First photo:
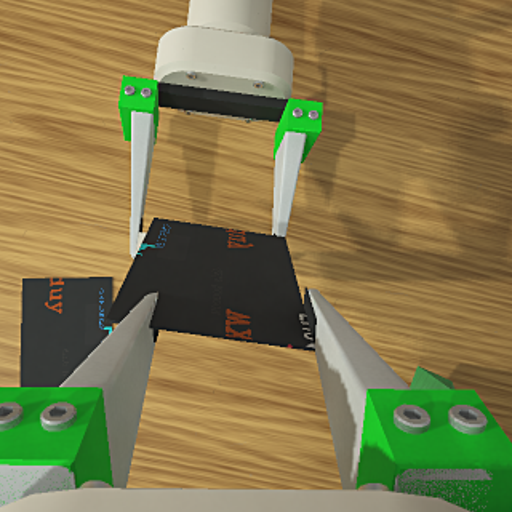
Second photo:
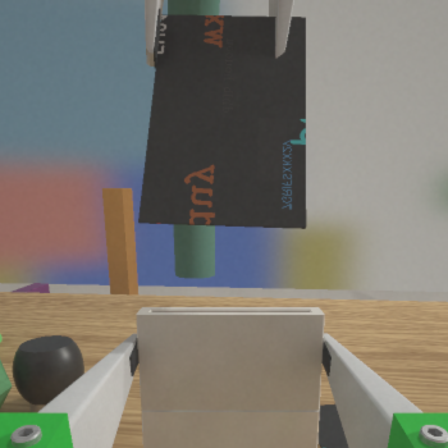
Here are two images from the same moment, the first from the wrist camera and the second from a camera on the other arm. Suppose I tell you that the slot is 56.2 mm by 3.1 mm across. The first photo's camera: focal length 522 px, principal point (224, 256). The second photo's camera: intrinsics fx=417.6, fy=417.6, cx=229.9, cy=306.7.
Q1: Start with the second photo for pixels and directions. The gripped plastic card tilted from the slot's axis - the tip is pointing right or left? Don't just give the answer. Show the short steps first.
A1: Tip at (221, 225)
50 mm back along its center line: (229, 96)
If it were straight, that would be at (220, 52)
The difference has a component of 7.9 px right
At about 3.09 px/mm, that's 7.9 / 3.09 = 2.6 mm
Its rear end leans asin(2.6 / 50) = 3° that way, so its tip points left
Answer: Left
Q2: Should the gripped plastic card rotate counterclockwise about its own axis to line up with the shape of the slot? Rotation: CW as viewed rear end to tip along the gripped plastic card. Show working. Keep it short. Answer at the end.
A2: Across its tip, its midline runs from (142, 223) to (301, 228)
Matched to the slot, that would run from (142, 221) to (301, 229)
So it's rolled about 2° clockwise
Answer: Yes
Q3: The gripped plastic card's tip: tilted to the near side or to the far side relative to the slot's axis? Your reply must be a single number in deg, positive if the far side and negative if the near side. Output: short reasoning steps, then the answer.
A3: If it were straight, the gripped plastic card would be seen about 88° from end-on
It's seen about 116° from end-on
Its rear end leans 116 - 88 = 28° to the far side, so its tip points to the near side
Answer: -28
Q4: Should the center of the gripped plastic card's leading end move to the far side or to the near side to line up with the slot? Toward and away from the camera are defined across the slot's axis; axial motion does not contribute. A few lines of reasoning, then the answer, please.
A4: Tip at (221, 225), slot at (230, 310)
Gap along the axis ≈ 29.8 mm
Pushed straight in, it lands at (222, 315)
Its miss has a component of 4.8 px to the near side
Scale that way ≈ 0.71 px/mm
Offset = 4.8 / 0.71 = 6.8 mm
Answer: Far side
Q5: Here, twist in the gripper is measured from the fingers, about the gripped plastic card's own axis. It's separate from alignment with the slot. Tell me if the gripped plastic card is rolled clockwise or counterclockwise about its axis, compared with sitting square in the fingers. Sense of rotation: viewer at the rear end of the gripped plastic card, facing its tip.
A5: Clockwise
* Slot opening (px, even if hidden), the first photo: (207, 252)
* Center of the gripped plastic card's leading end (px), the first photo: (219, 228)
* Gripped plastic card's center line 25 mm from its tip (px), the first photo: (218, 250)
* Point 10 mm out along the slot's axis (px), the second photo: (230, 282)
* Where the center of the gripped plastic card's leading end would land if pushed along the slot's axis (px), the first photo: (214, 238)
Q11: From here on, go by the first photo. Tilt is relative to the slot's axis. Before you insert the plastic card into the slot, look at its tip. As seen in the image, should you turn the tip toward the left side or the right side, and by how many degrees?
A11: The left side, 5 degrees
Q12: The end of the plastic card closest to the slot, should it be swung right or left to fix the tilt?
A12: It should be swung left.
